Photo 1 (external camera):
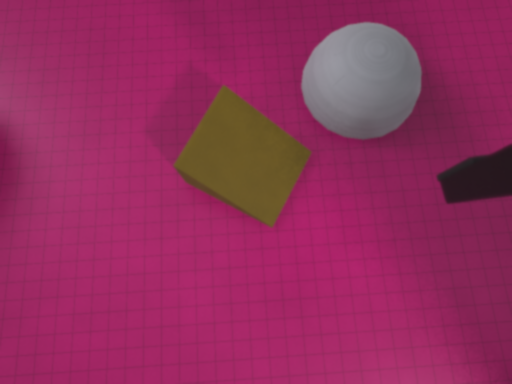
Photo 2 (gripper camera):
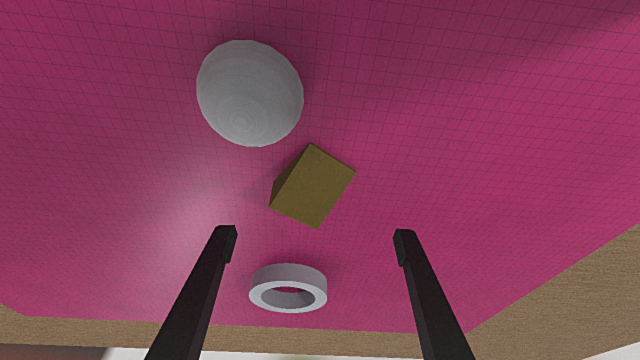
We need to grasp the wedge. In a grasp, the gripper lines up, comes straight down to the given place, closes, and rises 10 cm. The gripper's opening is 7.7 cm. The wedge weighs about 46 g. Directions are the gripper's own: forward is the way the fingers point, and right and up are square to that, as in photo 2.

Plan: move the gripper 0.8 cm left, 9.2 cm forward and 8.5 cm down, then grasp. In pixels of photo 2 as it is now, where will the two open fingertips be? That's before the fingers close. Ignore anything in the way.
[268, 202] and [347, 204]

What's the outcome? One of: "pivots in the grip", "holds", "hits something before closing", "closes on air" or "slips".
slips

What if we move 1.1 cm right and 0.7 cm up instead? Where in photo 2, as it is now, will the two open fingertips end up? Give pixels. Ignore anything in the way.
[257, 220] and [421, 224]

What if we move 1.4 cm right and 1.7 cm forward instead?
[269, 203] and [413, 207]

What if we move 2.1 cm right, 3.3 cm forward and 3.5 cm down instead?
[289, 220] and [403, 222]

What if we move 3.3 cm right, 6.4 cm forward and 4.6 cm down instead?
[308, 197] and [406, 199]

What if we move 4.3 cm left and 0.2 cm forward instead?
[150, 223] and [306, 226]

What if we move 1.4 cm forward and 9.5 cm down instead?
[264, 287] and [363, 289]

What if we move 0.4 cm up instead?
[235, 224] and [395, 228]

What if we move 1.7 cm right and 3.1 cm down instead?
[277, 262] and [411, 265]
